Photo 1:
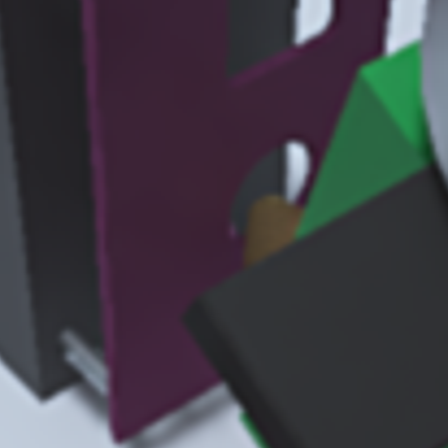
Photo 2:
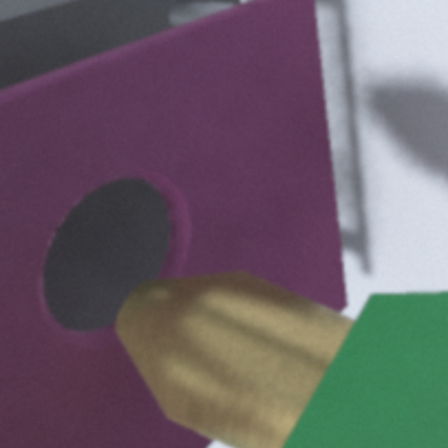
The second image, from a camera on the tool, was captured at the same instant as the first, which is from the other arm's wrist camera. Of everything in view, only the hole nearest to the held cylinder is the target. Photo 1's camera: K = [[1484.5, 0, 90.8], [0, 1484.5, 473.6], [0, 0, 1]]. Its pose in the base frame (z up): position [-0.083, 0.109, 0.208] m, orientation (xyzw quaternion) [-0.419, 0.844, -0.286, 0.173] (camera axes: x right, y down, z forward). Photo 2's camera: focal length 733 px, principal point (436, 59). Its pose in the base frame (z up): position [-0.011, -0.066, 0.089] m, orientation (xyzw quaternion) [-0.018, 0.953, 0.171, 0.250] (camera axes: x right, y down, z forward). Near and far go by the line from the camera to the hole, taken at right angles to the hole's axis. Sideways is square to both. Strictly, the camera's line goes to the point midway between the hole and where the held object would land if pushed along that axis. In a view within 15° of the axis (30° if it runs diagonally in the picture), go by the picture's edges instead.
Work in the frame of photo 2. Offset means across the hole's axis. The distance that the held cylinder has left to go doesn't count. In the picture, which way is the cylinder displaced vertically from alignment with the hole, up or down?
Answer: Down

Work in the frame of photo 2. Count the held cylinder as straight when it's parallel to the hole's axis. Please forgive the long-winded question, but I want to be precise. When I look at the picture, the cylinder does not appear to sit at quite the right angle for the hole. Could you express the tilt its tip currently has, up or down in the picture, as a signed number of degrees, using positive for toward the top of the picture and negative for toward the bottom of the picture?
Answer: +2.7°

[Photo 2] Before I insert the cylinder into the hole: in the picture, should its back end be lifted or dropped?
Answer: Lifted

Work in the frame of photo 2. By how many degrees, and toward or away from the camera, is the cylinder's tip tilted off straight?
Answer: 20.0 degrees, toward the camera.

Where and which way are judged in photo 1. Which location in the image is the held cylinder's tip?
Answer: (266, 208)

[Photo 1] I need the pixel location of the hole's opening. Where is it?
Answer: (276, 195)

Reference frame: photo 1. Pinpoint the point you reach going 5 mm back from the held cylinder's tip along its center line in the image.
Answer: (278, 231)

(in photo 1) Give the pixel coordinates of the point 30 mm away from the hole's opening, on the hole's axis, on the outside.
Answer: (404, 295)

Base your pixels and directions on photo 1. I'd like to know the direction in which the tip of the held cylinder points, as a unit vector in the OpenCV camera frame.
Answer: [-0.33, -0.83, 0.45]

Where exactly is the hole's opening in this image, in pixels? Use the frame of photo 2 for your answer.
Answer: (122, 257)

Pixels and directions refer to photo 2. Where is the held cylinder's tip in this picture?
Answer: (135, 307)

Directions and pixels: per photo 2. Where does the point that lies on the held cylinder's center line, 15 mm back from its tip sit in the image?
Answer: (254, 362)

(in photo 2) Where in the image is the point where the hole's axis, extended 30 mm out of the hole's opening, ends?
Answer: (340, 337)

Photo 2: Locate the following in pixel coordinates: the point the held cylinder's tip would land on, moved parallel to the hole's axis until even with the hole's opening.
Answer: (118, 300)

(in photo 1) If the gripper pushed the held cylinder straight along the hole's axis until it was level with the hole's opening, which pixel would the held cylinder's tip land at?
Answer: (254, 199)
